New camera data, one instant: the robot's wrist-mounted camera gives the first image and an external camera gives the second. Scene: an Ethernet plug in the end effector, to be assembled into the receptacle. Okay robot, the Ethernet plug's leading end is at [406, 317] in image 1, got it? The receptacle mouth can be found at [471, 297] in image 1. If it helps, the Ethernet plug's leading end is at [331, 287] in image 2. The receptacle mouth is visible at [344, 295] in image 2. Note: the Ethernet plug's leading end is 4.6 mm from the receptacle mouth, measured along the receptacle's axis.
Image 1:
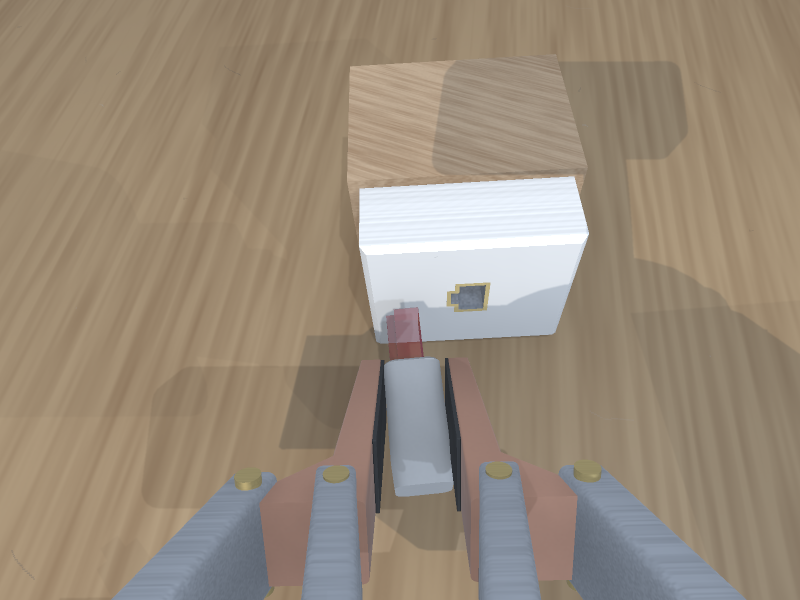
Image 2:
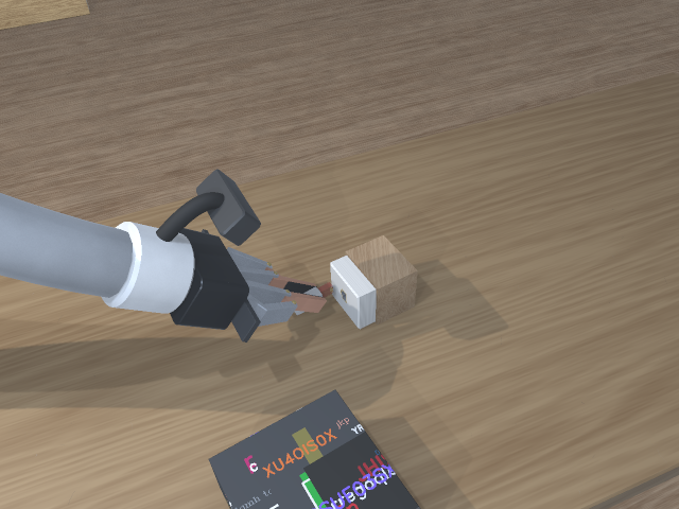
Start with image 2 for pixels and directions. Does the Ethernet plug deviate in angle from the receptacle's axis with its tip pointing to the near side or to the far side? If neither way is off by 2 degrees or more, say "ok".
ok

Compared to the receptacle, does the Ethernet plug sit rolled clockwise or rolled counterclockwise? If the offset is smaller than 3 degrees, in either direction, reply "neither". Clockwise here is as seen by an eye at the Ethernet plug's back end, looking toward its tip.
neither

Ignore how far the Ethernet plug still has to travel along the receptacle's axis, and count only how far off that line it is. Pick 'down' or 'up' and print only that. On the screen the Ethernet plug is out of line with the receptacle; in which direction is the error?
up

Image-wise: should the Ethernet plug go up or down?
Down

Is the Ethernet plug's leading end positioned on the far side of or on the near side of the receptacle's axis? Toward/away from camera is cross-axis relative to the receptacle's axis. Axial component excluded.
Far side

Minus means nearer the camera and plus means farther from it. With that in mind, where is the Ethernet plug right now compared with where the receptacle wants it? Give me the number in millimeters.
+12.5 mm

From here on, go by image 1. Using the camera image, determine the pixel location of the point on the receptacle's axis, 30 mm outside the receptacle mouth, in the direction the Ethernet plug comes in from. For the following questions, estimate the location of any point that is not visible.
[483, 397]

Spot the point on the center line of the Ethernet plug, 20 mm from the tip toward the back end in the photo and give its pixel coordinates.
[413, 385]

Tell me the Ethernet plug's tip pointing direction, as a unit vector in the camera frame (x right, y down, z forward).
[-0.09, -0.87, 0.49]

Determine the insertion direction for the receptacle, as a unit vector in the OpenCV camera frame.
[-0.04, -0.84, 0.54]

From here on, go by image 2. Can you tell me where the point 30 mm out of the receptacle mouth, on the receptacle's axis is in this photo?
[318, 307]

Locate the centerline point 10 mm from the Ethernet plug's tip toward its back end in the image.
[323, 291]

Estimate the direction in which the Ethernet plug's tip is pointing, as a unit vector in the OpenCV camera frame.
[0.83, -0.45, 0.33]

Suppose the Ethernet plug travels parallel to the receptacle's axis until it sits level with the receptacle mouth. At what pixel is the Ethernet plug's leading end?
[335, 285]

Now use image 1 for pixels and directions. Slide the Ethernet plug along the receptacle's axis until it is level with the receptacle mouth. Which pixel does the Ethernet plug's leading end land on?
[405, 303]
